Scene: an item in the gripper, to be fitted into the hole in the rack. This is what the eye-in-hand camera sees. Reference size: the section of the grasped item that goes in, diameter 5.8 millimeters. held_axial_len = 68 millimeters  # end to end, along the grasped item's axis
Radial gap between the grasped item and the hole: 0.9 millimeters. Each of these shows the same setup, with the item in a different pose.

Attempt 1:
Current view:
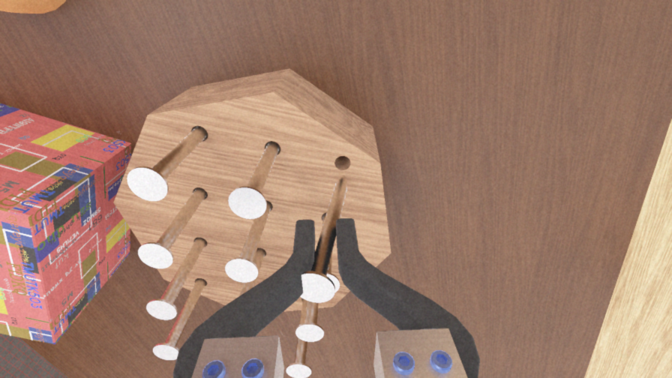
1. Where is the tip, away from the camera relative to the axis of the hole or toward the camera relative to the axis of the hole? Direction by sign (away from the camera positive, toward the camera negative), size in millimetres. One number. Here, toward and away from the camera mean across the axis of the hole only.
6.7
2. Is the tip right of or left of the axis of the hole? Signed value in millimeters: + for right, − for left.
0.7
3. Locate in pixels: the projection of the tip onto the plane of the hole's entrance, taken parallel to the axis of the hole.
(344, 175)

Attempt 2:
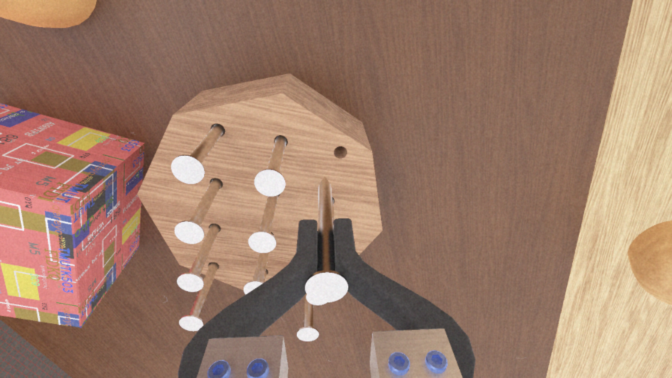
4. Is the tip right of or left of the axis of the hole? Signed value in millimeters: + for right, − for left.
-9.1
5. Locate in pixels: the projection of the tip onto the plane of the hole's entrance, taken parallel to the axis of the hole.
(324, 153)

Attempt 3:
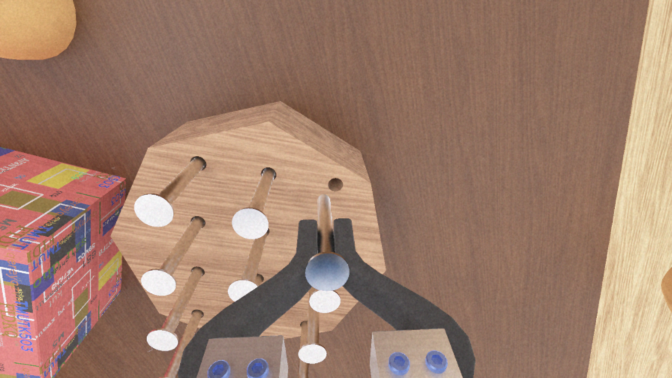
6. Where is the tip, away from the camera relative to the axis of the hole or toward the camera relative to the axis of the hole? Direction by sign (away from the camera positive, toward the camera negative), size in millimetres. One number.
3.3
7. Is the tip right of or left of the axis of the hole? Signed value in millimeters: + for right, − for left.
-6.2
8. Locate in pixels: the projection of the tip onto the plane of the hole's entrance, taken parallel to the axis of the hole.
(323, 191)

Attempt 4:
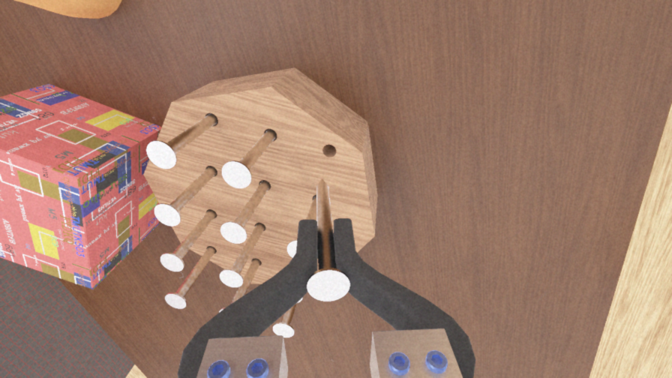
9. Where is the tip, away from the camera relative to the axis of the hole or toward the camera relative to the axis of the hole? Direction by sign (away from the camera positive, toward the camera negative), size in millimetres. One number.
4.0
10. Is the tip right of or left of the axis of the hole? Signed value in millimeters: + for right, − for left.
1.6
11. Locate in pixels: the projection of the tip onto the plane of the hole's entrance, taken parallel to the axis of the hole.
(329, 158)
